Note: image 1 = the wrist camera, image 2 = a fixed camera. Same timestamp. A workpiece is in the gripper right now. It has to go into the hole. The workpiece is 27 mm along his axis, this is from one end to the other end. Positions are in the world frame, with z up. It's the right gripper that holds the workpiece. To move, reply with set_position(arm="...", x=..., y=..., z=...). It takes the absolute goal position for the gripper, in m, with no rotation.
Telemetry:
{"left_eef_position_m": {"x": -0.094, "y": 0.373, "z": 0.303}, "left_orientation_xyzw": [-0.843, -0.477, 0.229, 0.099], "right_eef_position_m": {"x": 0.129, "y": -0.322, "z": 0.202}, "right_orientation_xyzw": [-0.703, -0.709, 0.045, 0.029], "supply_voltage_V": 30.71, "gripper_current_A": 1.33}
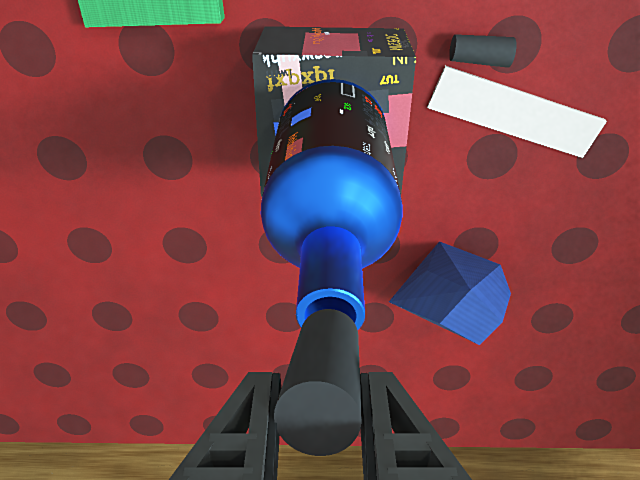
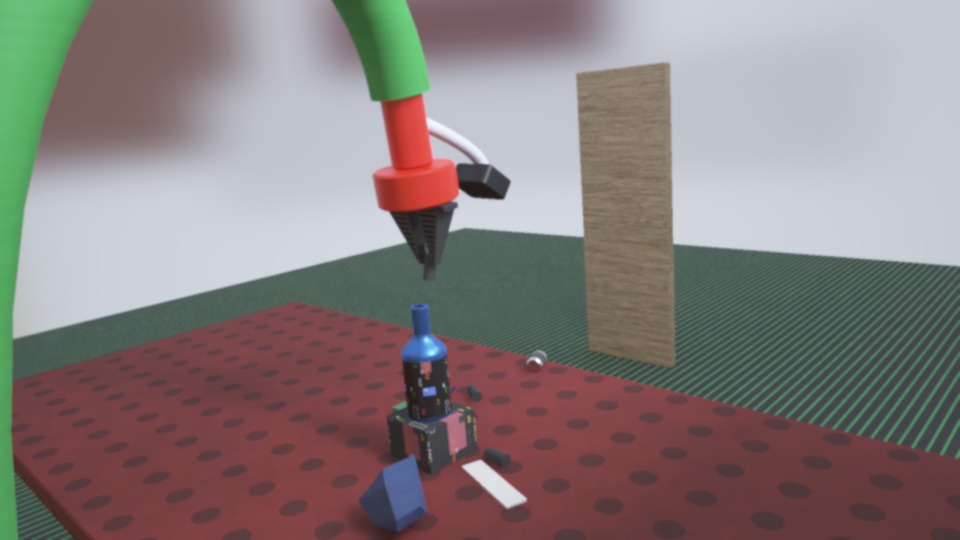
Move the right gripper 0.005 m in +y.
set_position(arm="right", x=0.129, y=-0.317, z=0.202)
